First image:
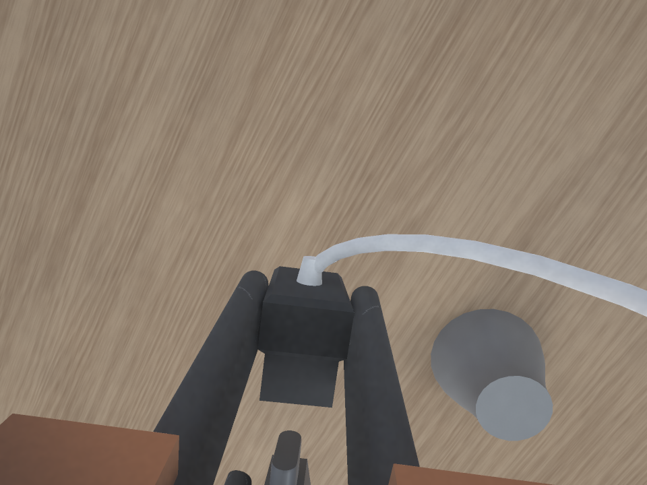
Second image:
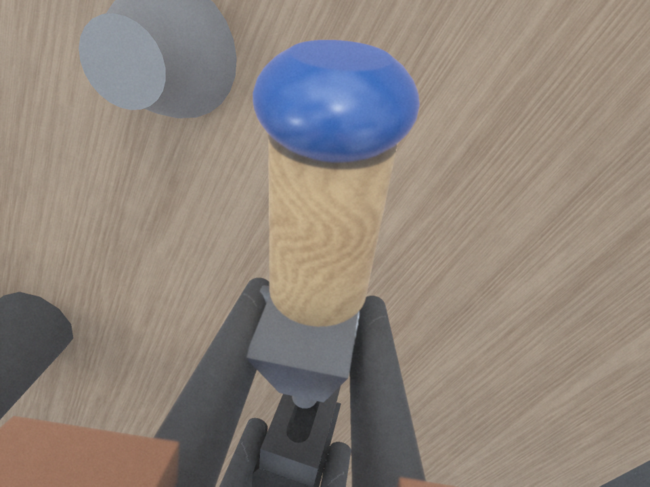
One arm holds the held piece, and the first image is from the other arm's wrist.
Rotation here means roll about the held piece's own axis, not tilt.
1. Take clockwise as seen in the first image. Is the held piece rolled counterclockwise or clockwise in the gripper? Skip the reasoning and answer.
Counterclockwise
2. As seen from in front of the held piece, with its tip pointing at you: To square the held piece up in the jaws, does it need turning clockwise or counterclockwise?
Clockwise
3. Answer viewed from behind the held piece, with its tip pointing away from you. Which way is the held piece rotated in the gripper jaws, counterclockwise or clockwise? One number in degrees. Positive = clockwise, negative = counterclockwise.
5
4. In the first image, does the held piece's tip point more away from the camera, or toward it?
Toward
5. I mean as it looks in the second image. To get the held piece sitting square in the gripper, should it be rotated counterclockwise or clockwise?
Counterclockwise
